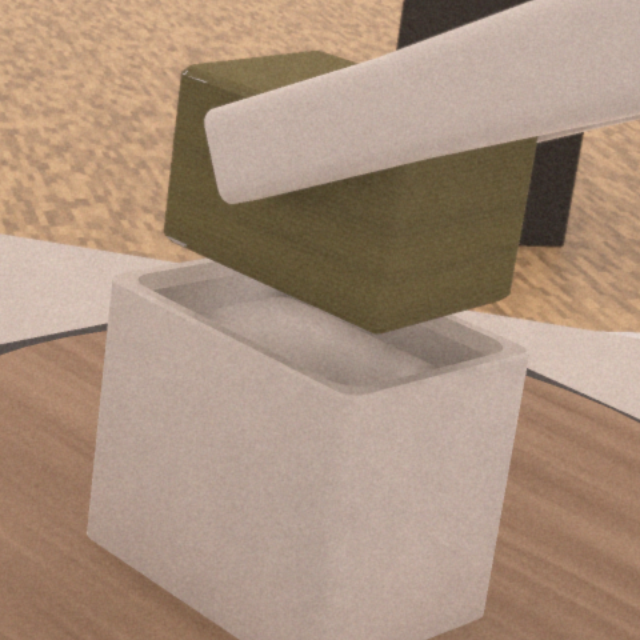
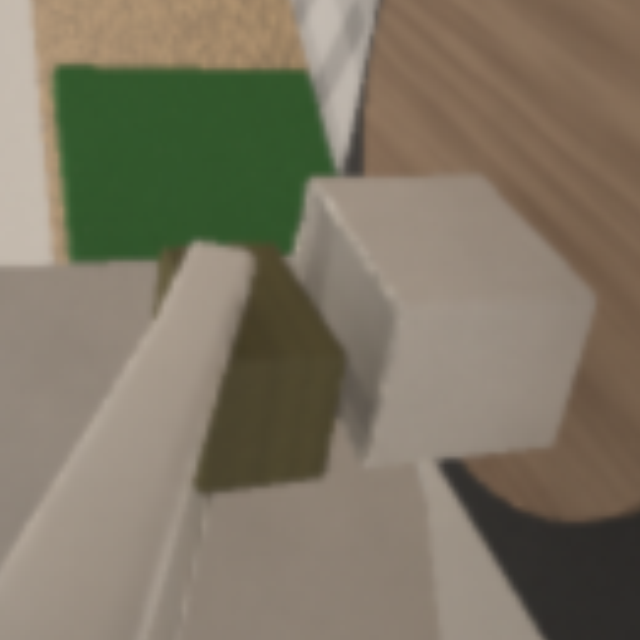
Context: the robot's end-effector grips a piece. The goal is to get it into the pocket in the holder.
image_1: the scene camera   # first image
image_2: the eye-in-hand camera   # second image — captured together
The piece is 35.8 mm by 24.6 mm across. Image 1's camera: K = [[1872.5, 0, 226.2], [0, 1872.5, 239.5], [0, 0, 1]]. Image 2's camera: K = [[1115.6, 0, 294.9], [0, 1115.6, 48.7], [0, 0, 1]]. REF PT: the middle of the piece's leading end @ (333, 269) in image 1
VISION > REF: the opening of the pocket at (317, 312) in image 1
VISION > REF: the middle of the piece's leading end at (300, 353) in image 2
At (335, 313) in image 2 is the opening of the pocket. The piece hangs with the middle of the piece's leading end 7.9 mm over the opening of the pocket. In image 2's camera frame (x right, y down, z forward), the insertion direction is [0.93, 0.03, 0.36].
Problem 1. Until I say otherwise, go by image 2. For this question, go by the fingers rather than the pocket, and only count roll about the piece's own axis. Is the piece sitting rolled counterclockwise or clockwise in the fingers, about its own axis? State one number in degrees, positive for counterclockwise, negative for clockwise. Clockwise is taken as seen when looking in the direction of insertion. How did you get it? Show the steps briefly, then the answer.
Across its leading end, its midline runs from (290, 409) to (309, 296)
Square in the fingers, that would run from (290, 409) to (309, 296)
So it's rolled about 0°
Answer: 0
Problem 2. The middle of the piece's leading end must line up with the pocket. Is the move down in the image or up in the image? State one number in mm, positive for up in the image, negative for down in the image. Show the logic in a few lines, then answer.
Leading end at (300, 353), pocket at (335, 313)
Gap along the axis ≈ 7.9 mm
Pushed straight in, it lands at (342, 350)
Its miss has a component of 37.0 px down in the image
Scale that way ≈ 5.86 px/mm
Offset = 37.0 / 5.86 = 6.3 mm
Answer: 6.3
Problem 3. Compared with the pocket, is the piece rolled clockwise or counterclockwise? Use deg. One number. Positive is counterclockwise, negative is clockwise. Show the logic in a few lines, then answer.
Across its leading end, its midline runs from (290, 409) to (309, 296)
Matched to the pocket, that would run from (289, 406) to (310, 298)
So it's rolled about 3° counterclockwise
Answer: 3
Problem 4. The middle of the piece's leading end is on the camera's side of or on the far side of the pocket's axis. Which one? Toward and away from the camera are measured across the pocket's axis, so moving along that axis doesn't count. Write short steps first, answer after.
Image 2: leading end at (300, 353), pocket at (335, 313)
Image 1: leading end at (333, 269), pocket at (317, 312)
Let g be the gap along the axis, d the offset away from image 2's camera, and s the offset downward in image 2
s ≈ 6.3 mm
In image 2 it looks 6.6 mm out along the axis: 0.92 g + 0.39 d - 0.01 s = 6.6
In image 1 it looks 1.2 mm across the axis (right is positive): -1.0 d - 0.1 s = 1.2
Solving: g = 8.0 mm, d = -1.8 mm
Answer: Camera's side
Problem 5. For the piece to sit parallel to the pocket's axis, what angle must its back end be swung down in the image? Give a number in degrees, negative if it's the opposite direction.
-1
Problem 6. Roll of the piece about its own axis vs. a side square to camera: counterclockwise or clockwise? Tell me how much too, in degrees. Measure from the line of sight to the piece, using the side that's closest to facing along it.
36° clockwise
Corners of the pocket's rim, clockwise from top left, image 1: (144, 279), (290, 253), (496, 346), (349, 382)
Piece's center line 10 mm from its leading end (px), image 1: (344, 190)
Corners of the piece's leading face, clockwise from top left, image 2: (277, 246), (347, 354), (326, 474), (260, 353)
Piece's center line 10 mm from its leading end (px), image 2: (245, 358)
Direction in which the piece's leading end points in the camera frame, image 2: [0.93, 0.02, 0.37]
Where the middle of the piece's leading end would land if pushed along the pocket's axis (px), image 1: (324, 331)
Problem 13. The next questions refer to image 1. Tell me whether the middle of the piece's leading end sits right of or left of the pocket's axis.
Right
